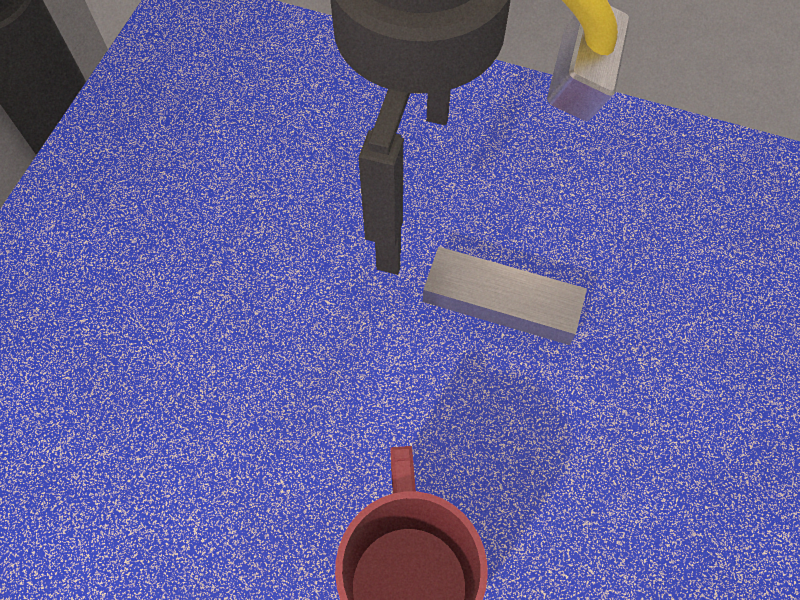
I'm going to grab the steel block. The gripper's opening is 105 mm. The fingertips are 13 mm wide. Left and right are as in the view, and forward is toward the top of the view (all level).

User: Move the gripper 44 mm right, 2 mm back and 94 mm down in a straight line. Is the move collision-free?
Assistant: Yes.
